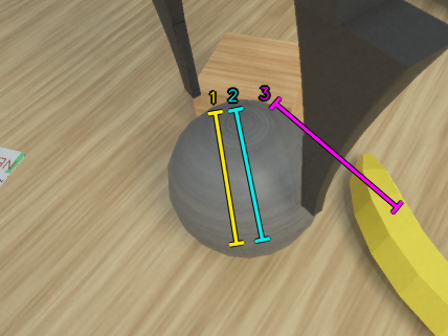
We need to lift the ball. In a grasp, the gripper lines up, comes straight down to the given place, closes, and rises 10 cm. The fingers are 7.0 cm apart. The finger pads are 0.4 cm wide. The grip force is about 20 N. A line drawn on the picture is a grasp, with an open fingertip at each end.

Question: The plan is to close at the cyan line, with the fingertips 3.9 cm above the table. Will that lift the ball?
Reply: Yes
